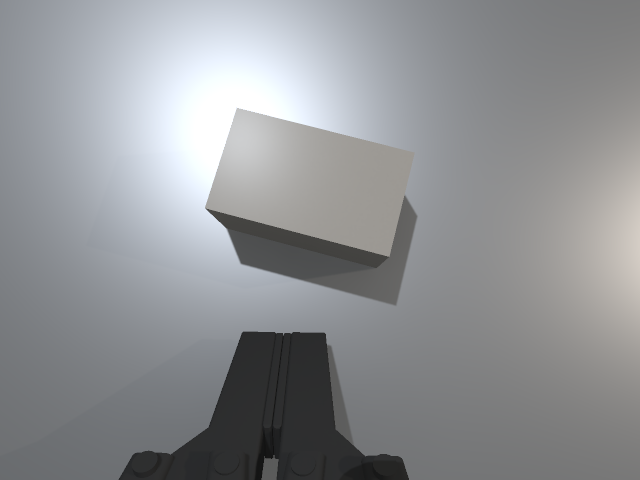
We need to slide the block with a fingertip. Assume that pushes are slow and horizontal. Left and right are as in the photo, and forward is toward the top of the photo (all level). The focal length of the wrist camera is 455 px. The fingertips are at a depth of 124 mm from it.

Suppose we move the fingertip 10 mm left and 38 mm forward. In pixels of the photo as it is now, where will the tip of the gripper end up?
[252, 211]

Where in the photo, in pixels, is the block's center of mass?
[311, 193]

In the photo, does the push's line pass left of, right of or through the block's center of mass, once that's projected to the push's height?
Left of it

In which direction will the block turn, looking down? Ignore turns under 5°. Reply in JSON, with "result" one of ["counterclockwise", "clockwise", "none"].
{"result": "clockwise"}

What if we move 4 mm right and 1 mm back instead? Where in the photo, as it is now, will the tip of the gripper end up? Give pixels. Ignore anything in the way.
[300, 350]

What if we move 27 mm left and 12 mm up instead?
[170, 350]

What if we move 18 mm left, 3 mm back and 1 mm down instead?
[217, 356]
